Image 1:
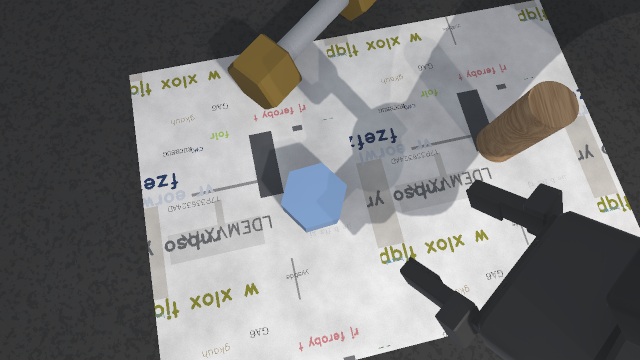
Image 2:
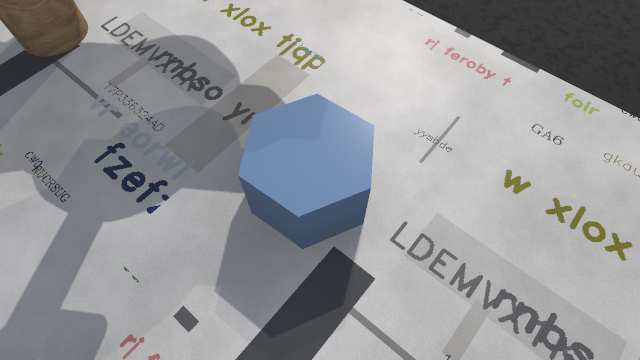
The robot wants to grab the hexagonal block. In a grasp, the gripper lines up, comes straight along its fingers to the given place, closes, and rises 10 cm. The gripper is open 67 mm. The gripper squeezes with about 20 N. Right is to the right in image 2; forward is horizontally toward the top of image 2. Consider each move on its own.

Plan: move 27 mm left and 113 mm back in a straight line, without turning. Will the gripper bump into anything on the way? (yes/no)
no

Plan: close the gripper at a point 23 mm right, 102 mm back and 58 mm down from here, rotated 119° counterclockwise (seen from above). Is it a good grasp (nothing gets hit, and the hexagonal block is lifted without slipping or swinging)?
Yes.

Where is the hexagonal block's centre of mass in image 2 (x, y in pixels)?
(309, 171)
